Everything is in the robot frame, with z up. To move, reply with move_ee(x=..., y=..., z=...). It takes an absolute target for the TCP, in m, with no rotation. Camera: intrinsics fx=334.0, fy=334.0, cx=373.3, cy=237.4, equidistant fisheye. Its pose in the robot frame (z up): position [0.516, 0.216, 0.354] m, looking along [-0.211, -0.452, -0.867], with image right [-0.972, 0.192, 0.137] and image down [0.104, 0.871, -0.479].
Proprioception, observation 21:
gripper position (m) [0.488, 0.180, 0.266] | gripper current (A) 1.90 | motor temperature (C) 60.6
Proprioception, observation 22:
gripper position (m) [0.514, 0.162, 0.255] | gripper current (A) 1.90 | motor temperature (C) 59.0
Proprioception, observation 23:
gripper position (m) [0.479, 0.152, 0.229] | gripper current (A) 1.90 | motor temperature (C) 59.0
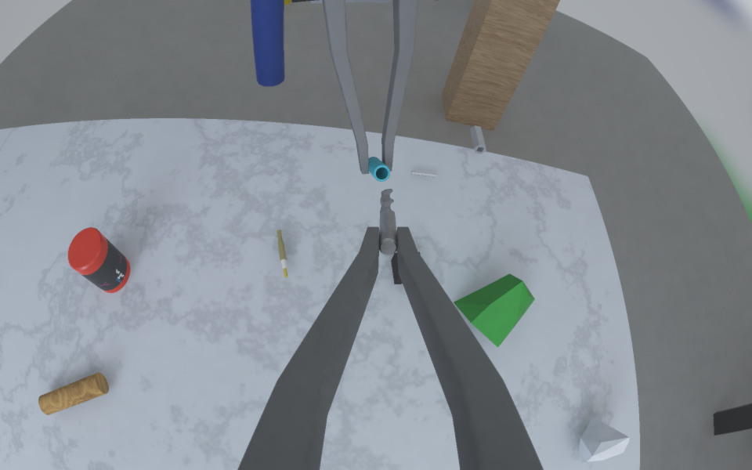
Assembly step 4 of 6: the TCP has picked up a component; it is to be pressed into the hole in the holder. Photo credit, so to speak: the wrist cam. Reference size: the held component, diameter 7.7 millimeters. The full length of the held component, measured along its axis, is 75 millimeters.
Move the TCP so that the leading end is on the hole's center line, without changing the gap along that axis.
move_ee(x=0.477, y=0.149, z=0.234)

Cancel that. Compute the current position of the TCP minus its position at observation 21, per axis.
[-0.009, -0.028, -0.037]

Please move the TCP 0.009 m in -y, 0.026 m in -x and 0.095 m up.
move_ee(x=0.453, y=0.143, z=0.324)
